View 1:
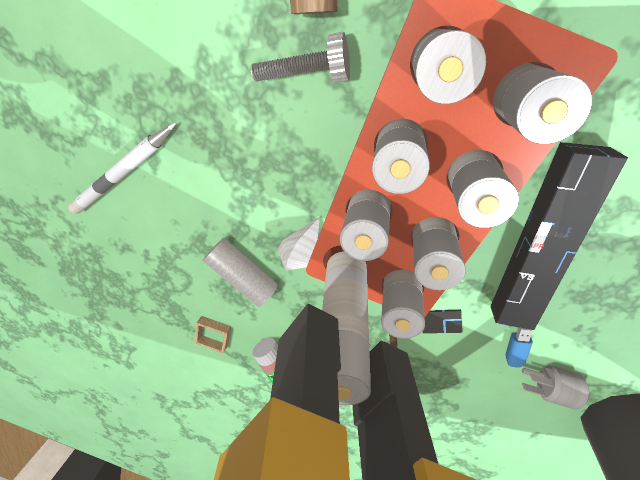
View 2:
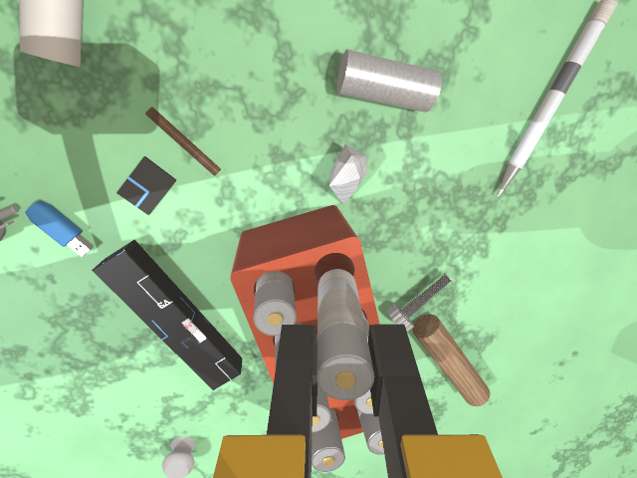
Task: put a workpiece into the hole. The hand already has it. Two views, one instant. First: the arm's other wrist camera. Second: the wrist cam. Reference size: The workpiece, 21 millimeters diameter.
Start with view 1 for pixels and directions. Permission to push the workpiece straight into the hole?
No. Swing the workpiece's back end 7° left and 4° towards the camera, pivoting on its tip. Move the workpiece 1.9 mm left and 4.4 mm away from the camera. Then push it straight in.
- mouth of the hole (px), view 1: x=343, y=263
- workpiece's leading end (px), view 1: x=346, y=266
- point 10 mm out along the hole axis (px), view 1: x=341, y=274
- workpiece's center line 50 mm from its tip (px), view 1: x=343, y=345
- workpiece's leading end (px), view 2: x=337, y=285
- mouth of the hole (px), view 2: x=334, y=271
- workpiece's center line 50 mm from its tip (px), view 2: x=342, y=343
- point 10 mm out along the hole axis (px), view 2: x=337, y=279
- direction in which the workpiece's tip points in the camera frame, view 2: [0.01, -0.35, 0.94]
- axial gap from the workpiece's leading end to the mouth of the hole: 8.1 mm
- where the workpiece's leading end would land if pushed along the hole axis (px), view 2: x=334, y=279
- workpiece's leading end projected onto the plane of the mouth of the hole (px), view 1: x=348, y=257
